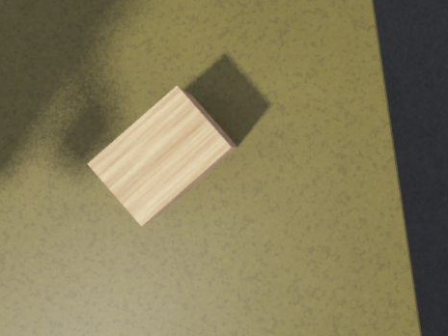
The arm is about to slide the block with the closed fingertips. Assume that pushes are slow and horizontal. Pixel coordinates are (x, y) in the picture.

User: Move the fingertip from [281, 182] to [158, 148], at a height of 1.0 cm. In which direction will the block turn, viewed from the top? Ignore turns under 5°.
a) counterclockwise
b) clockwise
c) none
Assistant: a
